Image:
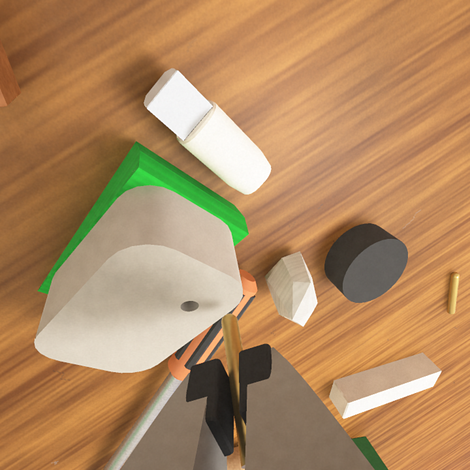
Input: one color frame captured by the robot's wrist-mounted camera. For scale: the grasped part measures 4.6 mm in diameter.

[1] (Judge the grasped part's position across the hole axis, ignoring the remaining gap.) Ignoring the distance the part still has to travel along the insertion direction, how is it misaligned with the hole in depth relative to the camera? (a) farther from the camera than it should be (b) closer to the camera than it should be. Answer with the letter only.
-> a
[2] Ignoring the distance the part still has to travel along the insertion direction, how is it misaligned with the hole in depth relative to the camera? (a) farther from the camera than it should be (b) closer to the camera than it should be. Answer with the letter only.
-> a
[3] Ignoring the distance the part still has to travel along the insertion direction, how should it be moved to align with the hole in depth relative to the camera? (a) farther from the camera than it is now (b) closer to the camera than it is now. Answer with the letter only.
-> b
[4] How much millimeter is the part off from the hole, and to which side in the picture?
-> 11 mm to the right
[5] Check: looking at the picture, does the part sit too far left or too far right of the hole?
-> Too far right
